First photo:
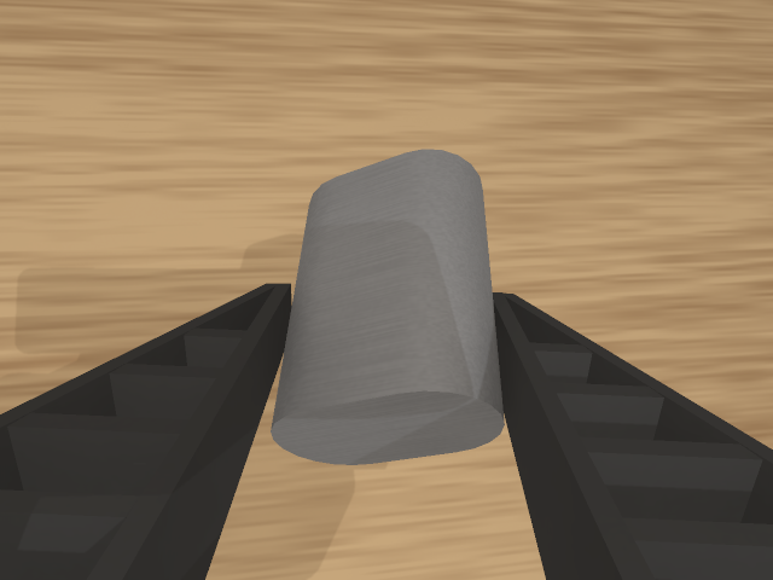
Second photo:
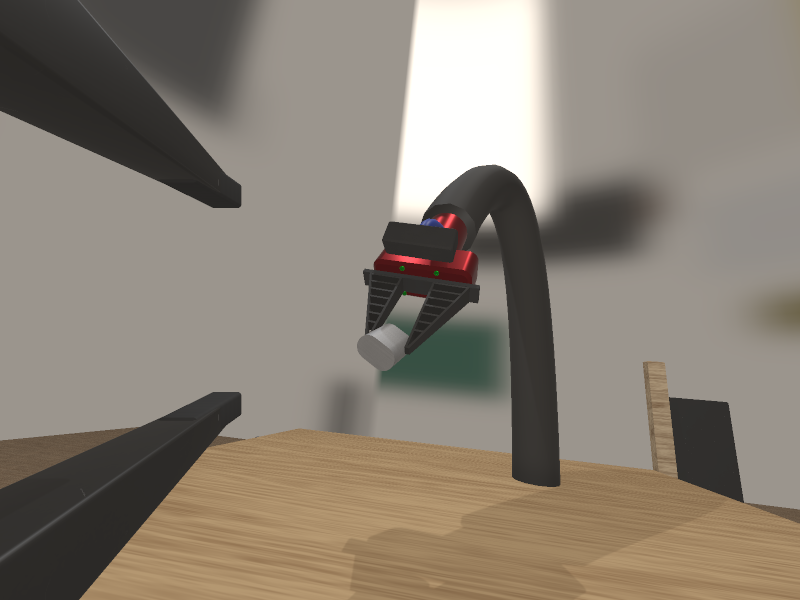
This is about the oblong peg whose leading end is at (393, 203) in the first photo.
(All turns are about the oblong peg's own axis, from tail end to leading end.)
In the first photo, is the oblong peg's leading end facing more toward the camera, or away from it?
away
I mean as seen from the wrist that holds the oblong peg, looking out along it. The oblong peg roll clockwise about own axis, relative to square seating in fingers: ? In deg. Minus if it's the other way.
-26.5
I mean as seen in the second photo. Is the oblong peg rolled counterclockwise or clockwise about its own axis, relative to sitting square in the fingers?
clockwise
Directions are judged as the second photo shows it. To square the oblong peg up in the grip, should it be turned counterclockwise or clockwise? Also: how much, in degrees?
26.5° counterclockwise
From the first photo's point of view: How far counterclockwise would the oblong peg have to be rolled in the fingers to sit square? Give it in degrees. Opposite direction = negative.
-26.5
